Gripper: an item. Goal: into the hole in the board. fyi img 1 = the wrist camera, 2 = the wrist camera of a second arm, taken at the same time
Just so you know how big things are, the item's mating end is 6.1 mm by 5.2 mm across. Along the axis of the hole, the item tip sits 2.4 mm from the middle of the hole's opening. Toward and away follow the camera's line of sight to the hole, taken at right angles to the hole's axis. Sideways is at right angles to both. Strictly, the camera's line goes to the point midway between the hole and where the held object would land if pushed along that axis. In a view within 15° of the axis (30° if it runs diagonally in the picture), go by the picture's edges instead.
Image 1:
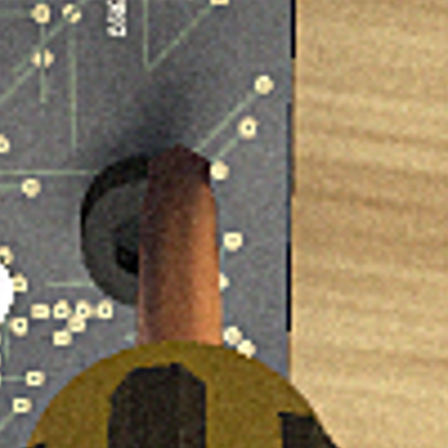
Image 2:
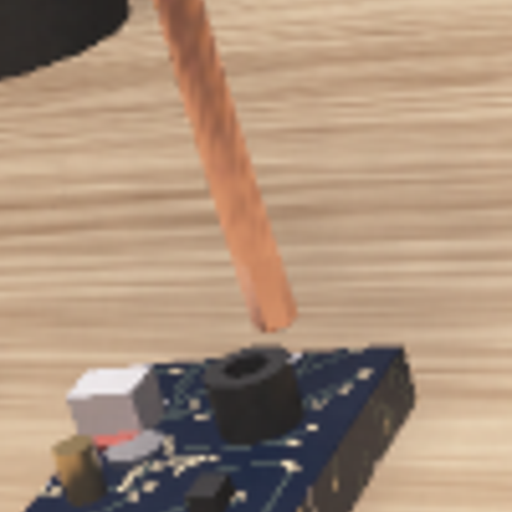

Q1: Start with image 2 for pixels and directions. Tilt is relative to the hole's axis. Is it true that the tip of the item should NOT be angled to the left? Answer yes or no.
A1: no
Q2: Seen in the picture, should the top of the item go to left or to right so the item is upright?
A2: right
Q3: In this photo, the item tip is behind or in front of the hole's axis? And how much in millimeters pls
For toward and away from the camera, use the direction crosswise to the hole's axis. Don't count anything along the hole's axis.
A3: Behind, 4.6 mm
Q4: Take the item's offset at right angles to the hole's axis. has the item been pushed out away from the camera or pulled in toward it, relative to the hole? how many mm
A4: pushed out away from the camera, 4.6 mm
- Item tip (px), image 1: (179, 177)
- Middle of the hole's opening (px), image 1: (147, 244)
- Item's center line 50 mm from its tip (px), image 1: (179, 376)
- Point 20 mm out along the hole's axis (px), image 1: (156, 316)
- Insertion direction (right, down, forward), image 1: [-0.04, -0.37, 0.93]
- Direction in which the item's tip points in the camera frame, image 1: [0.00, -0.38, 0.93]
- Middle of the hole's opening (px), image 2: (245, 366)
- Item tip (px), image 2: (277, 324)
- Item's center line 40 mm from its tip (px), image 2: (187, 33)
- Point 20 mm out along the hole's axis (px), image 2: (205, 222)
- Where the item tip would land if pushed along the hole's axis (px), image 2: (281, 340)
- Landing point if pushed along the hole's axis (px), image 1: (177, 170)
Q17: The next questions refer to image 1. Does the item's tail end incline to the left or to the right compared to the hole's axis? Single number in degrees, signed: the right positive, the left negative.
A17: -3
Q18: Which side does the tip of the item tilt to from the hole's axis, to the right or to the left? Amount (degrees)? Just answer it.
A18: Right, 3°
